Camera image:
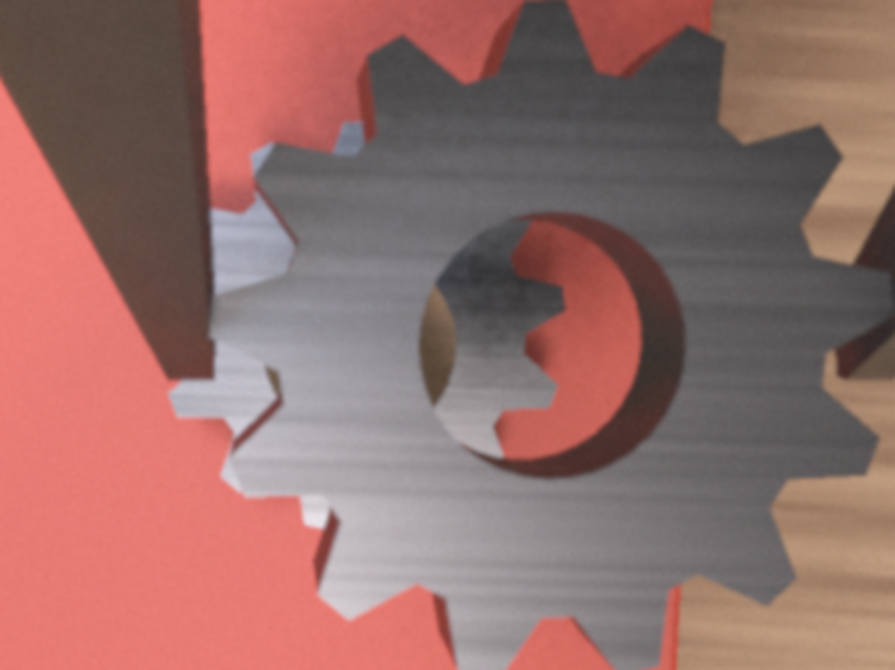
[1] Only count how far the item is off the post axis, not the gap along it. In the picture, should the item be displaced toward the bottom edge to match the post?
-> Yes
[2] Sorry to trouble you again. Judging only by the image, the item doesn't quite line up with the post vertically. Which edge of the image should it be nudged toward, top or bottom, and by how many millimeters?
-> Bottom, 0.7 mm
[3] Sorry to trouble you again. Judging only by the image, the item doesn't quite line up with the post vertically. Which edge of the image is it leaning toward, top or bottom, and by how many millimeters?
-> Top, 0.7 mm
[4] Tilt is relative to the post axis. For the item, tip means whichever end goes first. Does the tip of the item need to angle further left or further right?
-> Further right
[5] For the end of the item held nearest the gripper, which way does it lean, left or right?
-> right
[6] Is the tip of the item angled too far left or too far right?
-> Too far left
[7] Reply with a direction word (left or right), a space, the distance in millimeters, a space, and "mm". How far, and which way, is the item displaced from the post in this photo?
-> right 8.6 mm
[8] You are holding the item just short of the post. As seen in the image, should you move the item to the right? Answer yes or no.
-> No
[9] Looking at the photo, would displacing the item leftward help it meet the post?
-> Yes
